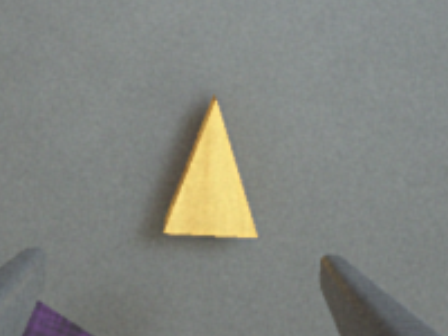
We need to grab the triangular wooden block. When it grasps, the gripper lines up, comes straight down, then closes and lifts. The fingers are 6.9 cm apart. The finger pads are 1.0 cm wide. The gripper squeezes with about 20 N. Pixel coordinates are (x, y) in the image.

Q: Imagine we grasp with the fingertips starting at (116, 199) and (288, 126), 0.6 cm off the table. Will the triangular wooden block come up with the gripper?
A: Yes.
